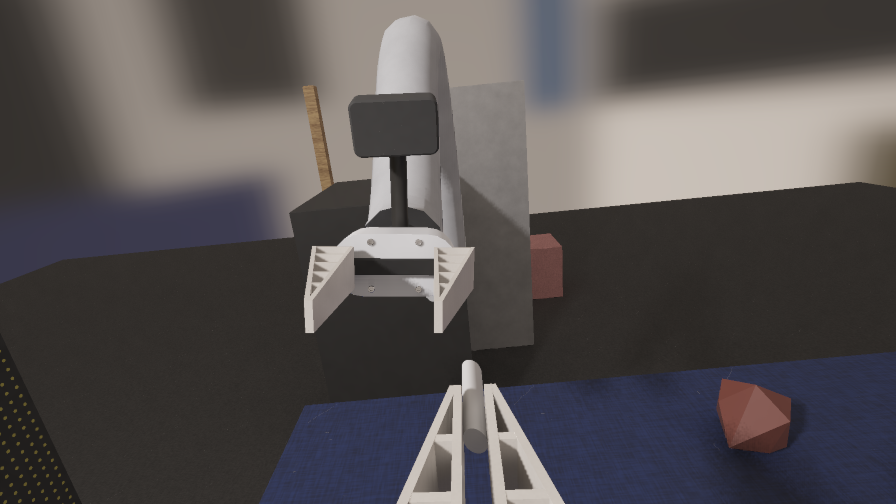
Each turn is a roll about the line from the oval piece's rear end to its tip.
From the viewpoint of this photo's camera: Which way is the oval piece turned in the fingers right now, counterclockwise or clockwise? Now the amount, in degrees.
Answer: 23 degrees counterclockwise

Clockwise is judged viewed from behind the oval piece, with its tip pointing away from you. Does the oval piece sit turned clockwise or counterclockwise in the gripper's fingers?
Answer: counterclockwise

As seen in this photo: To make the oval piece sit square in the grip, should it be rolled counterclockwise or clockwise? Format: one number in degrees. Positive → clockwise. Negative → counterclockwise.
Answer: +23
